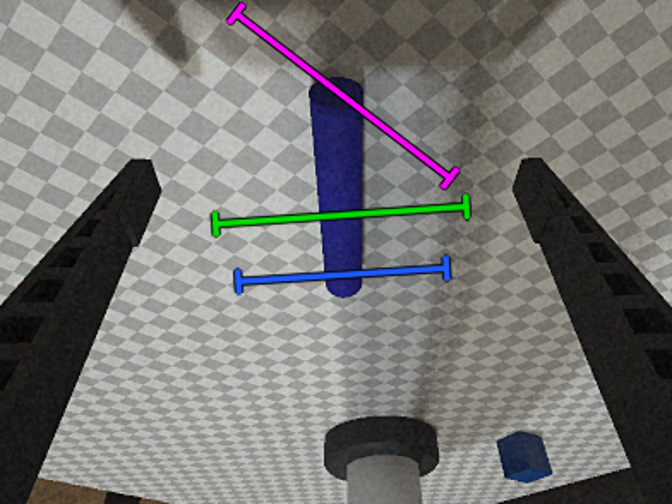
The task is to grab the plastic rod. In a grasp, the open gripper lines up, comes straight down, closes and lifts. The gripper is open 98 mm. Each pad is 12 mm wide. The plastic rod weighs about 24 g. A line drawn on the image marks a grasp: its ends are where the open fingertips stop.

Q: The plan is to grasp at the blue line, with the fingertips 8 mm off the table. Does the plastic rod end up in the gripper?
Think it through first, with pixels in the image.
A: Open fingertips: [238, 281] and [446, 268]
Way in: clear.
The fingers overlap it by 10 mm from their tips.
Width at the pads: 18 mm
Once gripped, the pads press on it head-on.
Weight: about 24 g
Center of mass: [340, 203], 50 mm horizontally from the middle of where it's gripped
The pads can hold that.
Answer: Yes.
